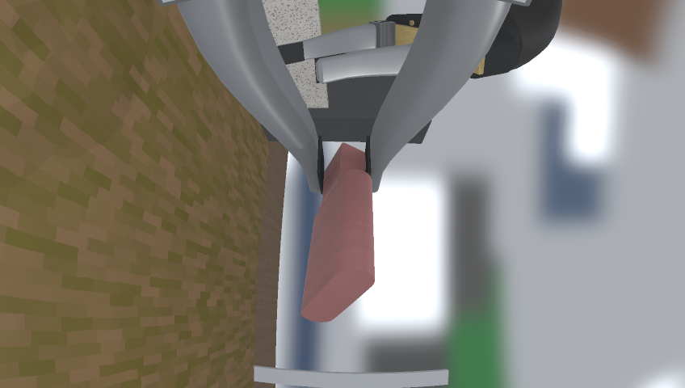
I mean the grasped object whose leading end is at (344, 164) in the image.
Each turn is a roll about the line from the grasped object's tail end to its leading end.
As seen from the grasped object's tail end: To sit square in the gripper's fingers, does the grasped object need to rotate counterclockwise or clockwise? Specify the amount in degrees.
Counterclockwise, 28°

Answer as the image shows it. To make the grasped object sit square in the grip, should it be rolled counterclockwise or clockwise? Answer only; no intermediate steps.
Counterclockwise

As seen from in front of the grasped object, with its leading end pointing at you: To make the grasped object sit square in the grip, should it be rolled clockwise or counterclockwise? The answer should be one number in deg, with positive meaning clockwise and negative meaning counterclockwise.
+28

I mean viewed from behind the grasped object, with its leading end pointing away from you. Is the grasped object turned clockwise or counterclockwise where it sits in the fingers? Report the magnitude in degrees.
Clockwise, 28°
